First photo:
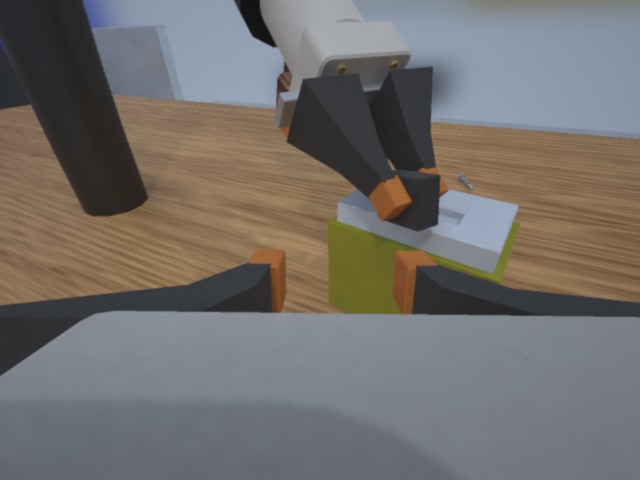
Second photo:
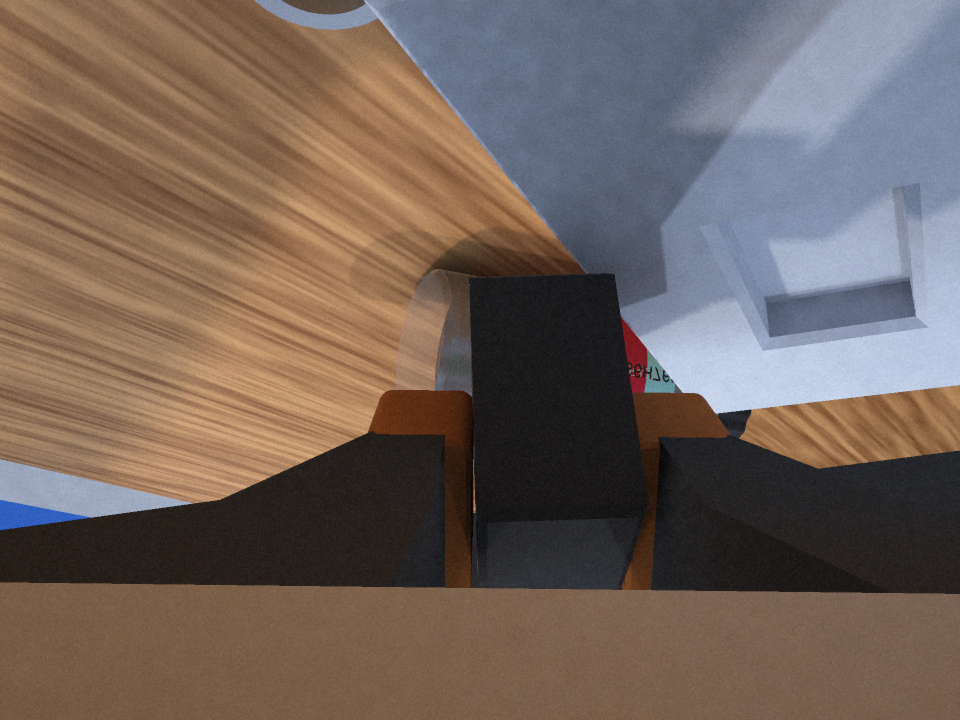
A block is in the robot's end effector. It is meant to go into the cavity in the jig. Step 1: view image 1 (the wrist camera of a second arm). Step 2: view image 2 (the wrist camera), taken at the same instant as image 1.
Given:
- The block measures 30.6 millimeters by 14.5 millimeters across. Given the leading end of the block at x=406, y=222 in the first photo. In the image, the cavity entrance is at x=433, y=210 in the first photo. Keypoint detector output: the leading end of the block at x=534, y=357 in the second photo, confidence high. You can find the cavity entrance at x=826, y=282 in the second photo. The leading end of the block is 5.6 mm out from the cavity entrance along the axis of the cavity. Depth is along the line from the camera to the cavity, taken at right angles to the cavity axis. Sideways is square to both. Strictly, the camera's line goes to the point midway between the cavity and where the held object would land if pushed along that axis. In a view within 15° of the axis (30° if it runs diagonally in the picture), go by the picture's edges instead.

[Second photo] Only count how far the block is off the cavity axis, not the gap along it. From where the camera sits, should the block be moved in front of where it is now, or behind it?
in front
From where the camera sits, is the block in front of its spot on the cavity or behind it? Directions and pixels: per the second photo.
behind
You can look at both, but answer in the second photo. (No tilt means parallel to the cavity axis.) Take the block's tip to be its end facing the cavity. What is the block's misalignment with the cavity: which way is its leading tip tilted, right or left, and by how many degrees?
Left, 6 degrees
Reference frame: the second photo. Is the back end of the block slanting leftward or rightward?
It slants rightward.
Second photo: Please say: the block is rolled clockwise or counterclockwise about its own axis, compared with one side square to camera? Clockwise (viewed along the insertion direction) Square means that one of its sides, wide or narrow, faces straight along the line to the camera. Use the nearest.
Clockwise
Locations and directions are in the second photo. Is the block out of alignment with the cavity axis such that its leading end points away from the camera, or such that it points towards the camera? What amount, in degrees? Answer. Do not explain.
Away, 13°
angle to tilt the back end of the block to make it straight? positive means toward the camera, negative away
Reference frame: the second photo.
-13°
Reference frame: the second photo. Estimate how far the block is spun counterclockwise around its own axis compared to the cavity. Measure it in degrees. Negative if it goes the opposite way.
-25
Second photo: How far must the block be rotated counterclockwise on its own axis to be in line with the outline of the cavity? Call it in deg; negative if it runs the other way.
25
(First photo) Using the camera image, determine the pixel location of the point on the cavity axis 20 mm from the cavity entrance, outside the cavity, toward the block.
x=439, y=180
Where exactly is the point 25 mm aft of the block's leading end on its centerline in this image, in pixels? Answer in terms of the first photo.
x=406, y=177
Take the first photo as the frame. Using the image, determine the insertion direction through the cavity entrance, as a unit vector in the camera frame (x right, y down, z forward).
[0.02, 0.82, 0.57]
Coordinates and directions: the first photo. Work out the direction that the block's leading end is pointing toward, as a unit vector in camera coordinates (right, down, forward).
[0.10, 0.93, 0.36]
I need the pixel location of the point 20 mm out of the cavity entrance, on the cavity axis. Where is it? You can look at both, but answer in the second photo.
x=850, y=465
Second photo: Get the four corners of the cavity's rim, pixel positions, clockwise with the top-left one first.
x=714, y=229, x=905, y=191, x=917, y=325, x=770, y=346
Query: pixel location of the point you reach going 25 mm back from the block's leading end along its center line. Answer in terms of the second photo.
x=551, y=566
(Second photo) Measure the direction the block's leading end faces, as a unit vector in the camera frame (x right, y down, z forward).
[-0.03, -0.82, 0.57]
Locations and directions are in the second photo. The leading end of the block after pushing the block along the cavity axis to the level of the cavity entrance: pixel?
x=534, y=311
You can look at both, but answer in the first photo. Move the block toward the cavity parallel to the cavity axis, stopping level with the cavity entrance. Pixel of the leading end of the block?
x=405, y=231
